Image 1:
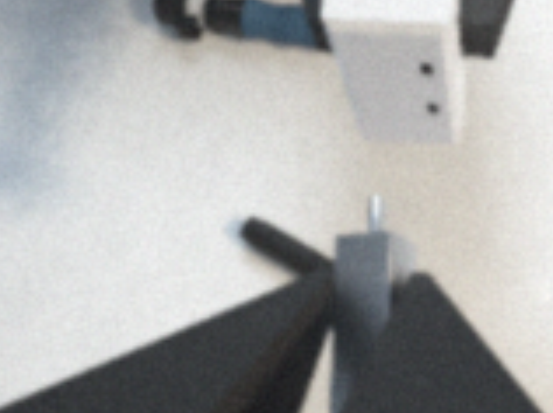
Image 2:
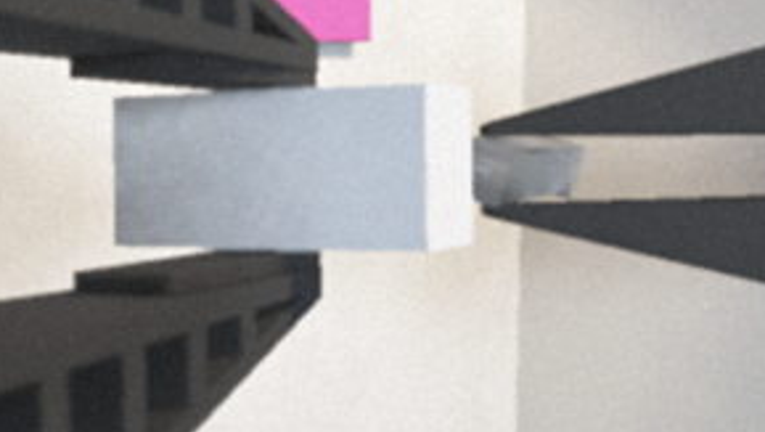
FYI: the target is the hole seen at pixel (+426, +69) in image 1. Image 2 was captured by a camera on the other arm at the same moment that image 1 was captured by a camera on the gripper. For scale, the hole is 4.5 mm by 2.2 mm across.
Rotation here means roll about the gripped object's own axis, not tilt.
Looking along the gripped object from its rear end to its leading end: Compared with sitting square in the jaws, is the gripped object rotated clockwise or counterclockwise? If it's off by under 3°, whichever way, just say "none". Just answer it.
counterclockwise
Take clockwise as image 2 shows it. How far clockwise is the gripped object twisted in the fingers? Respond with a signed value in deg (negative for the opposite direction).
18
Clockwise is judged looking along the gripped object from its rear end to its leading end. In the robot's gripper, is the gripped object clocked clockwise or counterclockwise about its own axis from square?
counterclockwise
